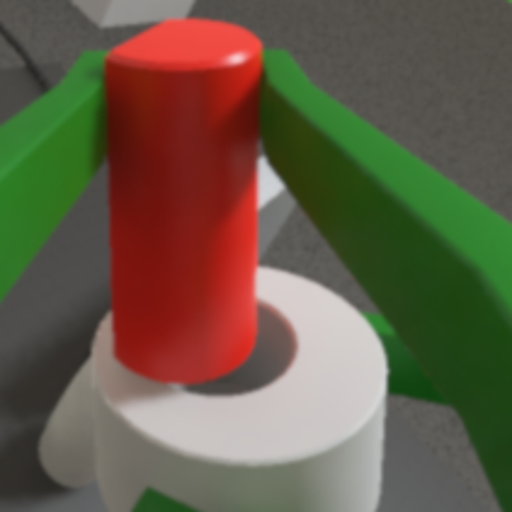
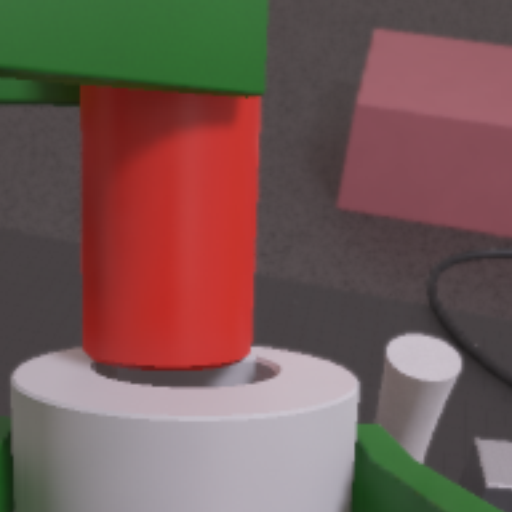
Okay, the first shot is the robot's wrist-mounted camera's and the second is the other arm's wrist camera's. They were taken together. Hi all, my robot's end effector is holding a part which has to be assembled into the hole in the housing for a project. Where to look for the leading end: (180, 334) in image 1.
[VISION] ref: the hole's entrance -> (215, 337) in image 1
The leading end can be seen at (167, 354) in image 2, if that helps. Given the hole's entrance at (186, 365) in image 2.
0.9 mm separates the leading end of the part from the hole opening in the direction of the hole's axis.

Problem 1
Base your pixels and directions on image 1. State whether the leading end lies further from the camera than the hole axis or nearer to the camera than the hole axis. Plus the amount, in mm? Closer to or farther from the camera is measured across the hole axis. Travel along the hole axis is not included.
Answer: nearer, 0.3 mm

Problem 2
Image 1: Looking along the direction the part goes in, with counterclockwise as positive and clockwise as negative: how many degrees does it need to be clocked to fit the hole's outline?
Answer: -4°

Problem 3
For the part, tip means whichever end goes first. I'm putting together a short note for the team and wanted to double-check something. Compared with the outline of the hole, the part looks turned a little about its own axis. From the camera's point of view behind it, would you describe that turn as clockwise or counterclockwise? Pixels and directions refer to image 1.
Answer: Counterclockwise

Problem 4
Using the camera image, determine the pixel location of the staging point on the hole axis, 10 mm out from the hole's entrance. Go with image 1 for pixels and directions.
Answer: (215, 298)

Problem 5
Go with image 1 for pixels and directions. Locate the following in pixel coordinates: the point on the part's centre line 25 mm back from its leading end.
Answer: (179, 236)

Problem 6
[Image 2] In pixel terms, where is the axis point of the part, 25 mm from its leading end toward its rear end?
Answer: (168, 231)

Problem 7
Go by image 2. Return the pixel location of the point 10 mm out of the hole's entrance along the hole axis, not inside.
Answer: (187, 316)

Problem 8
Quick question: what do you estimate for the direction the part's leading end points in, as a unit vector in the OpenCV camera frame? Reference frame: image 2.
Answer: [-0.02, 0.97, 0.23]

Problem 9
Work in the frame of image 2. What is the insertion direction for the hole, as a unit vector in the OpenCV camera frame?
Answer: [-0.02, 0.97, 0.23]

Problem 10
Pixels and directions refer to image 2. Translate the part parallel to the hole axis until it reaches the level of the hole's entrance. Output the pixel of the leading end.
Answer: (166, 358)

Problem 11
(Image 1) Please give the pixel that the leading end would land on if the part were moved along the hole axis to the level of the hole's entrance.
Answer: (180, 337)
